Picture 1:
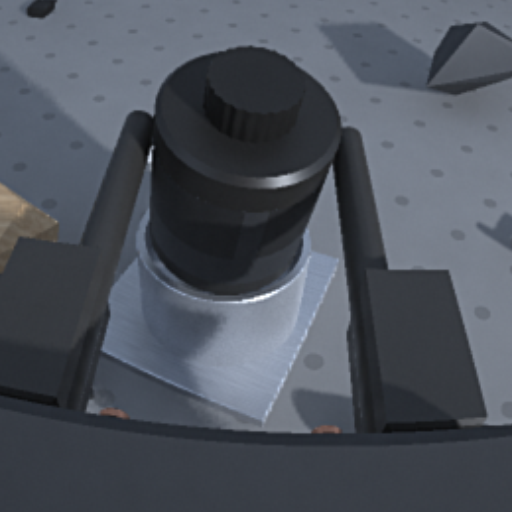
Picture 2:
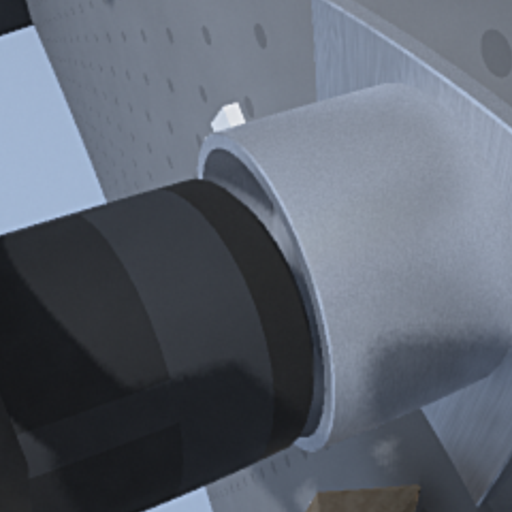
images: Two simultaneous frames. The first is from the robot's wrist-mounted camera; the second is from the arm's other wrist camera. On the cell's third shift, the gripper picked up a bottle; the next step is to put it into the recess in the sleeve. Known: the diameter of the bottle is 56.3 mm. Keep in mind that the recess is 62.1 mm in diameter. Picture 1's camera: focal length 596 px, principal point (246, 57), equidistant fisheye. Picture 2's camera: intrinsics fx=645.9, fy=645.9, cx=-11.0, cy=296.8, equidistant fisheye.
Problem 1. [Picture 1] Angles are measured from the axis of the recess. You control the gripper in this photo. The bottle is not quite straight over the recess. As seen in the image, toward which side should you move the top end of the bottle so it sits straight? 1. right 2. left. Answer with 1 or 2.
2
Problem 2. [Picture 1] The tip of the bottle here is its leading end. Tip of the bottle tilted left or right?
Left
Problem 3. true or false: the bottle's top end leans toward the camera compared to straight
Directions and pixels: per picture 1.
true
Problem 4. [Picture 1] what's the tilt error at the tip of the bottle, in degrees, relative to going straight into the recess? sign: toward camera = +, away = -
-13°
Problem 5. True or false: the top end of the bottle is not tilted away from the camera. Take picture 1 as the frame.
True
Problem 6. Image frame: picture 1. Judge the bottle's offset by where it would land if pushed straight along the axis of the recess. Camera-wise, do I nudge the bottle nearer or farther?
farther
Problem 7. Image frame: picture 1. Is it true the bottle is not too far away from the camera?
Yes
